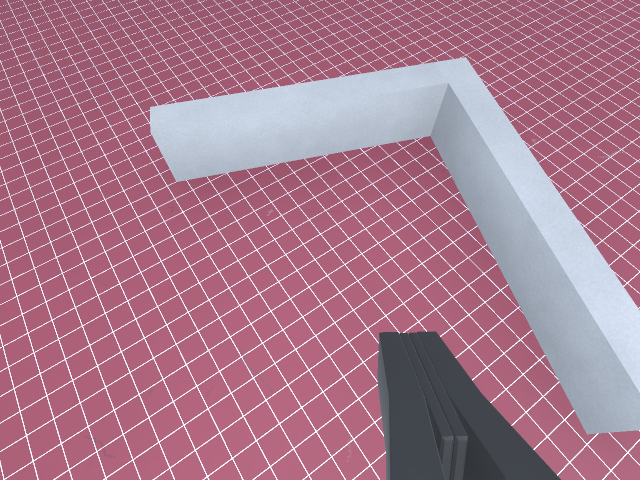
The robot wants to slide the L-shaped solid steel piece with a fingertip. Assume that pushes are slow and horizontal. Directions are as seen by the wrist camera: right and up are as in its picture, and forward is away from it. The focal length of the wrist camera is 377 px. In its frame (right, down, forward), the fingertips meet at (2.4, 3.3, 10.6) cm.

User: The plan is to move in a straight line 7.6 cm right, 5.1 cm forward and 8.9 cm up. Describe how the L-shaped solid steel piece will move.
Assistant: It slides, and turns counterclockwise by about 35° (seen from above).

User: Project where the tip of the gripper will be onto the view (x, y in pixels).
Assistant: (559, 104)

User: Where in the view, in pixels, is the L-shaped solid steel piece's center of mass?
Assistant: (411, 169)

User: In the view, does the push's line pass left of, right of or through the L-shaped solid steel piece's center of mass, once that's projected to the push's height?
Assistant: Right of it

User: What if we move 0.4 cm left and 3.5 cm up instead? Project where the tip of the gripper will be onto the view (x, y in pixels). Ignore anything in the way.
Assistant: (391, 232)
